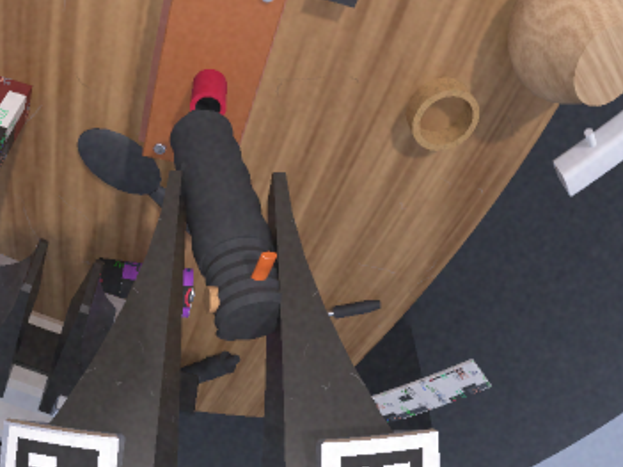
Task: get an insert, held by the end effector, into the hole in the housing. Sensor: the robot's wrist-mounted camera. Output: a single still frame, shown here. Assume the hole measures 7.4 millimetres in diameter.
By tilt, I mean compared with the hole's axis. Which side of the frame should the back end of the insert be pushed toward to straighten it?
Left

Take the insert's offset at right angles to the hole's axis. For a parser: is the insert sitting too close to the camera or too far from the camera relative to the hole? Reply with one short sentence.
It is too close to the camera.

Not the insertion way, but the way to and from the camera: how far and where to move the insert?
2 mm farther from the camera

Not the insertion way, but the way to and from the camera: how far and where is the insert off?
2 mm too close to the camera

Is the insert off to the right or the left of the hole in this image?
The left
